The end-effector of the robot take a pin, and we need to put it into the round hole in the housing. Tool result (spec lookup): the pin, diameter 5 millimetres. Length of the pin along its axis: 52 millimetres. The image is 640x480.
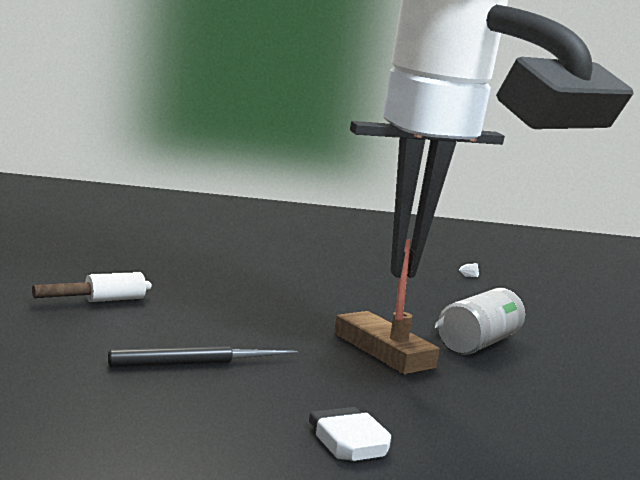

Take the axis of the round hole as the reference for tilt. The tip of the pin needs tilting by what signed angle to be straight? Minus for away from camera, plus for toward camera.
-11°

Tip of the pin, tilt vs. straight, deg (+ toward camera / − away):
11°

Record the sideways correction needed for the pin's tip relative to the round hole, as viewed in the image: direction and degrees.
Left, 3°

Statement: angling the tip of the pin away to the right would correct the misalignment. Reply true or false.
false

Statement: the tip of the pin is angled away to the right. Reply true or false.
true

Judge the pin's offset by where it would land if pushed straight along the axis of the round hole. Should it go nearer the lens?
No

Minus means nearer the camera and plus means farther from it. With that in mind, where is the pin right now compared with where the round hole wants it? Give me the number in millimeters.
-25 mm

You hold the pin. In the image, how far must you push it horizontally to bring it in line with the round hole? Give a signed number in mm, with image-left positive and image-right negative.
-2 mm

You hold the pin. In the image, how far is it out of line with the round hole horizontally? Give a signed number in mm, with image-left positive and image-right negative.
+2 mm

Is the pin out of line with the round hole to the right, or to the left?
left
